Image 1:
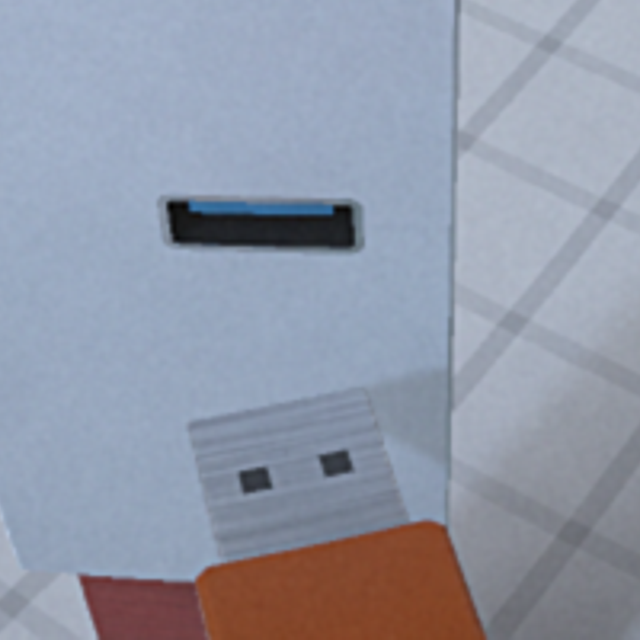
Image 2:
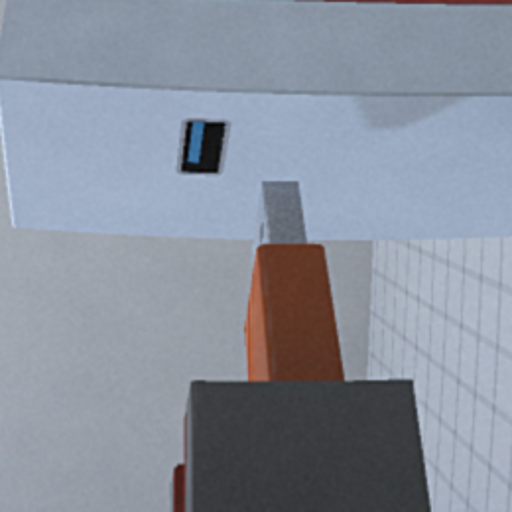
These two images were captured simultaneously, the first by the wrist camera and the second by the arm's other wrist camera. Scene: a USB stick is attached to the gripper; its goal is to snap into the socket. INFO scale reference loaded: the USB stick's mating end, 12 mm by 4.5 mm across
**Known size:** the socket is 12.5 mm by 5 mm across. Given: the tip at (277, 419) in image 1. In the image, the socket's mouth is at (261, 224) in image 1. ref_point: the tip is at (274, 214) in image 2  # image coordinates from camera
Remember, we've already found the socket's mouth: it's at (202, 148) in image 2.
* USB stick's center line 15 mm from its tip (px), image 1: (333, 608)
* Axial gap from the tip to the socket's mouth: 10.3 mm
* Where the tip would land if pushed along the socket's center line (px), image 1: (285, 299)
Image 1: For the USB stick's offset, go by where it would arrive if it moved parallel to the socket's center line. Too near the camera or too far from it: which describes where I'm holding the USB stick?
Too far from it.
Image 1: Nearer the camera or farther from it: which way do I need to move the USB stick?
Nearer the camera.
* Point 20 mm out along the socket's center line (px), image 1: (240, 475)
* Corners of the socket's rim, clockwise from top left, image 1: (165, 199), (353, 203), (355, 248), (172, 243)
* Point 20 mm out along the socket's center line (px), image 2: (202, 287)
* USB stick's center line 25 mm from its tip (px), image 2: (292, 375)
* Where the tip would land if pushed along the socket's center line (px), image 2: (271, 145)
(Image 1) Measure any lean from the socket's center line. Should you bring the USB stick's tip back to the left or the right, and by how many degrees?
The right, 16°
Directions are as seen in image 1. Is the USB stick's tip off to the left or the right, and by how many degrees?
The left, 16°
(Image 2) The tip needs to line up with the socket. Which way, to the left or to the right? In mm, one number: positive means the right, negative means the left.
-8.8
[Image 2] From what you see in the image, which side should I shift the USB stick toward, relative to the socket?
The left
